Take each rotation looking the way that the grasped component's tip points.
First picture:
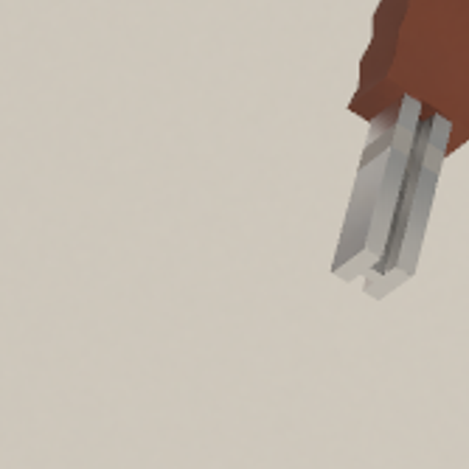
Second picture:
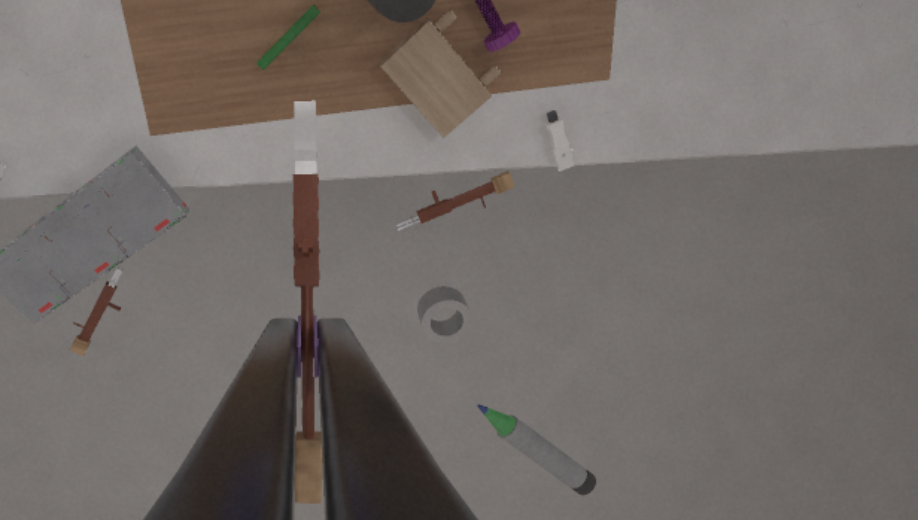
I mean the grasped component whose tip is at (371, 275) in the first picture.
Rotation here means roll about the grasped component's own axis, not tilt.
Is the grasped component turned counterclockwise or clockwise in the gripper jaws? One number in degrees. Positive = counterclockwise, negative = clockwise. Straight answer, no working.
1.3
